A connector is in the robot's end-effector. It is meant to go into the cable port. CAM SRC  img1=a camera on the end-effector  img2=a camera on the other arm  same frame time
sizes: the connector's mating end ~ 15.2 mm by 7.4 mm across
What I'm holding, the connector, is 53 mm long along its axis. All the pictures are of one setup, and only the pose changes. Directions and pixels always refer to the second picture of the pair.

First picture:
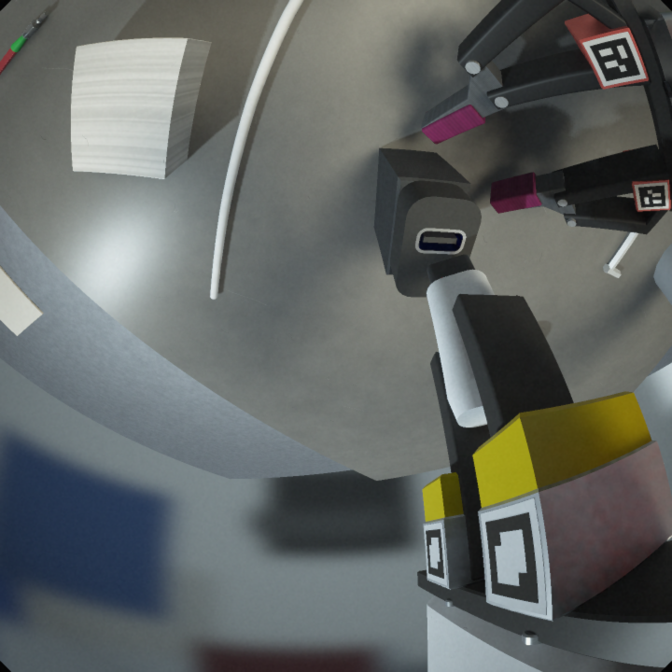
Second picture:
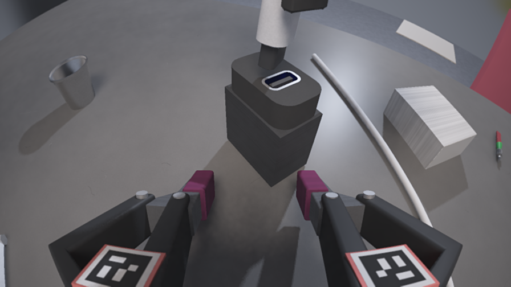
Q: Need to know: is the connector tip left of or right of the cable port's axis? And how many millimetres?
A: Left, 5.4 mm
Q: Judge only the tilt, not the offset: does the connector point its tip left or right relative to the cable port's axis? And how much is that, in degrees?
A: Left, 4.9°
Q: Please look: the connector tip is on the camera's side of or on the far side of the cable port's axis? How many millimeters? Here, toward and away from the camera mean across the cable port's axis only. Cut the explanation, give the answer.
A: Far side, 2.6 mm
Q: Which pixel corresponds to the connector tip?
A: [271, 61]
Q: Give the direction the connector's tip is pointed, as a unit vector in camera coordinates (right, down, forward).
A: [-0.14, 0.67, 0.73]

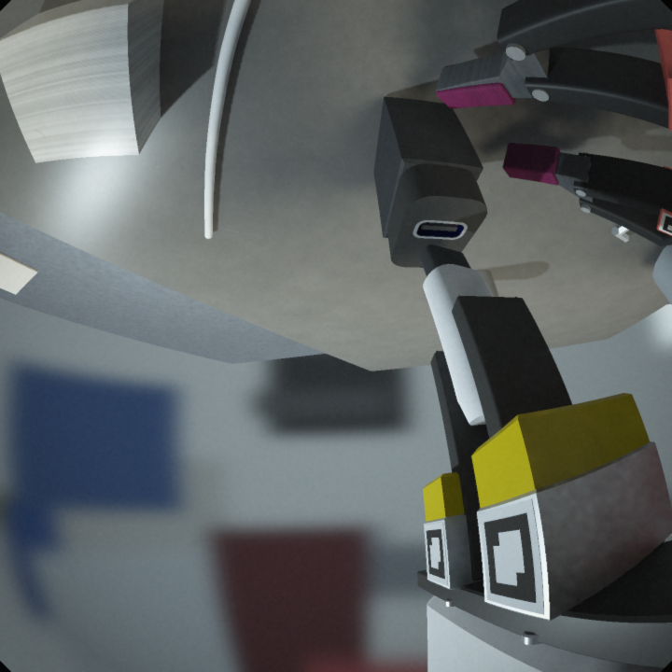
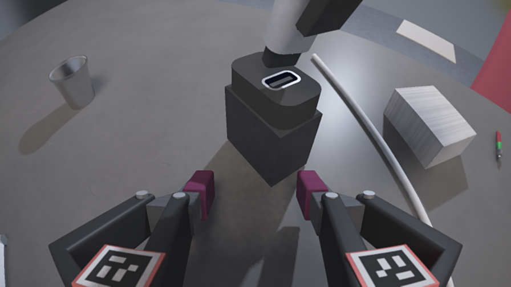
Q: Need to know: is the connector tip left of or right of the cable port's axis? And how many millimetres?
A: Left, 2.1 mm
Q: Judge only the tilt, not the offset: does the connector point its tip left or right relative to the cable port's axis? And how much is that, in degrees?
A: Left, 11.3°
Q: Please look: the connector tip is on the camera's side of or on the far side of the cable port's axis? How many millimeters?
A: Far side, 2.2 mm
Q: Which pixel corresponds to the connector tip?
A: [279, 60]
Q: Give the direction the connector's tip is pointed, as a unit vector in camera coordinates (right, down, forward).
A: [-0.20, 0.39, 0.90]
